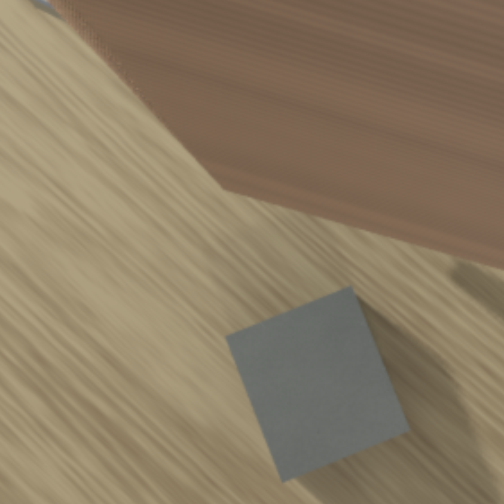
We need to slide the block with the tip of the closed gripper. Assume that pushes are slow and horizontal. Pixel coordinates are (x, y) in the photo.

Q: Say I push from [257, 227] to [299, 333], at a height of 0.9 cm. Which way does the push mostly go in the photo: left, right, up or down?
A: down

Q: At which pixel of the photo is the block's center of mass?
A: [318, 382]

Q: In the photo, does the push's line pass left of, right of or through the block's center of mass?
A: Through it

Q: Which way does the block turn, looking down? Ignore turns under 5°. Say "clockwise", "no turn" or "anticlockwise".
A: no turn
